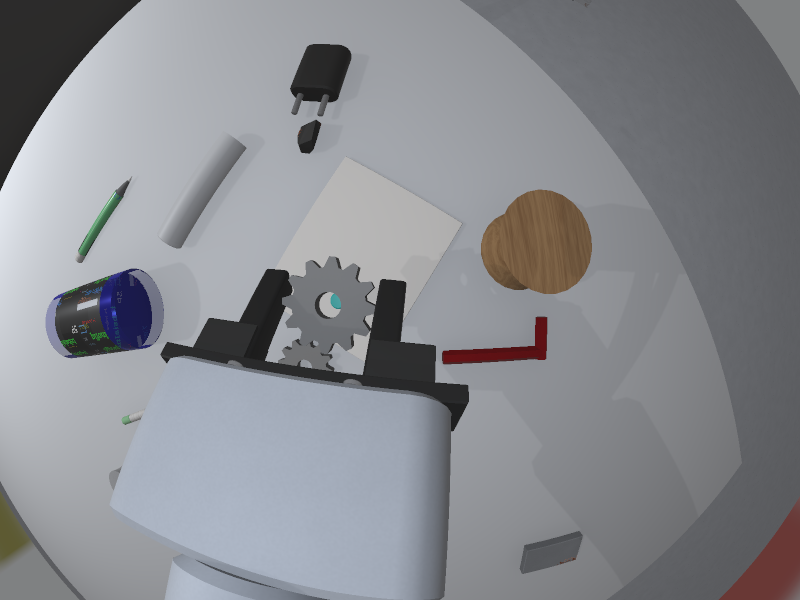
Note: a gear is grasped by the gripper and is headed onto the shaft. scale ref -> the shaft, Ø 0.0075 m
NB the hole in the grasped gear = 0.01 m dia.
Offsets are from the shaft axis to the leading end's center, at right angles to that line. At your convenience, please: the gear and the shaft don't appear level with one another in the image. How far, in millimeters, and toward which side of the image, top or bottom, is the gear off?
Toward the bottom, 0.9 mm

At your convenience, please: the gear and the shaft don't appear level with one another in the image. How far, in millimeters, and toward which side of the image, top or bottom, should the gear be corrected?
Toward the top, 0.9 mm

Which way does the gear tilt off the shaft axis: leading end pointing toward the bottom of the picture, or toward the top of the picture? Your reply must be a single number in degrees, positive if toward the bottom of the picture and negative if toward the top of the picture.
0

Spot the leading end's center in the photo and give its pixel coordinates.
(331, 304)

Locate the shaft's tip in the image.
(338, 300)

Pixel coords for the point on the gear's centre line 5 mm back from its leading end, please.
(329, 305)

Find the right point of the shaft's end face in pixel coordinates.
(345, 300)

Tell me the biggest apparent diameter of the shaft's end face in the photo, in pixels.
14 px

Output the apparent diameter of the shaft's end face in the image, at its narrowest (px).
14 px

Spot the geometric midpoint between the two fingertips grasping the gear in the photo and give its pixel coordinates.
(334, 285)

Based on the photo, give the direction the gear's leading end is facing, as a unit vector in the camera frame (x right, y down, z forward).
[0.00, -0.03, 1.00]

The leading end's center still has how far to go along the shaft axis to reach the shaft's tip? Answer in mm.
Hard to tell when looking along the axis: probably 5 to 20 mm. A side view would settle it.

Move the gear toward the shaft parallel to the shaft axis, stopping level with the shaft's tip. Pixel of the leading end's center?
(339, 302)

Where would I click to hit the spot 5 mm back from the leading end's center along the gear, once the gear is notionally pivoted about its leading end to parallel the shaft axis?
(329, 305)
